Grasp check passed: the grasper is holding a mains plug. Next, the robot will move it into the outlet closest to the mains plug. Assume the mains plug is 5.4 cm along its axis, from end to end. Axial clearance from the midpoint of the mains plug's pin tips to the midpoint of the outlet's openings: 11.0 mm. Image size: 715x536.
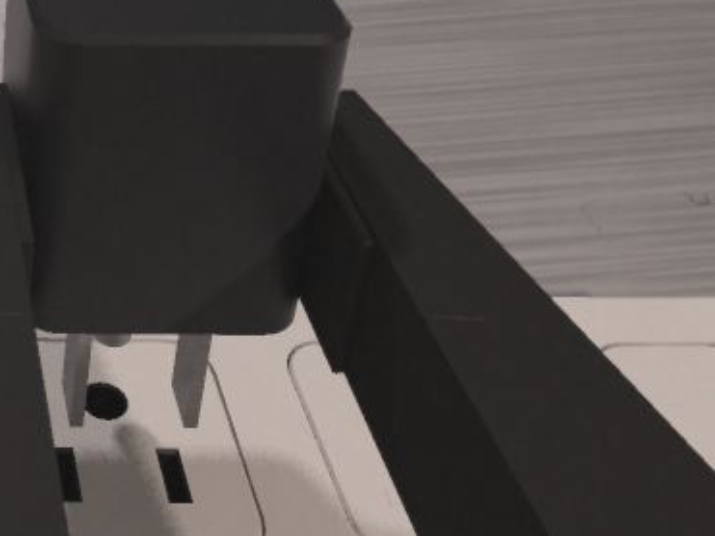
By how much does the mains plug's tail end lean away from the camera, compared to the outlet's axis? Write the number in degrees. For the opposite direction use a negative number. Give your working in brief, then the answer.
If it were straight, the mains plug would be seen about 45° from end-on
It's seen about 45° from end-on
Its tail end leans 45 - 45 = 0°
Answer: 0
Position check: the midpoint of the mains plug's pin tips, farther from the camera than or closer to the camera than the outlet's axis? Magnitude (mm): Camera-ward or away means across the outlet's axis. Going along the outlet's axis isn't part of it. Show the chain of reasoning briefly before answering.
Tip at (119, 372), outlet at (112, 438)
Gap along the axis ≈ 11.0 mm
Pushed straight in, it lands at (111, 439)
Its miss has a component of 0.1 px closer to the camera
Scale that way ≈ 6.53 px/mm
Offset = 0.1 / 6.53 = 0.0 mm
Answer: 0.0 mm
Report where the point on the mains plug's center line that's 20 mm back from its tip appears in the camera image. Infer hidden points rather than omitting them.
(135, 240)
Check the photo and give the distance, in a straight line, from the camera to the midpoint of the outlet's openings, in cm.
16.1 cm
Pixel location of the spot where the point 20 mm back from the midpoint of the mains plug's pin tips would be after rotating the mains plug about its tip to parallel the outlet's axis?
(135, 239)
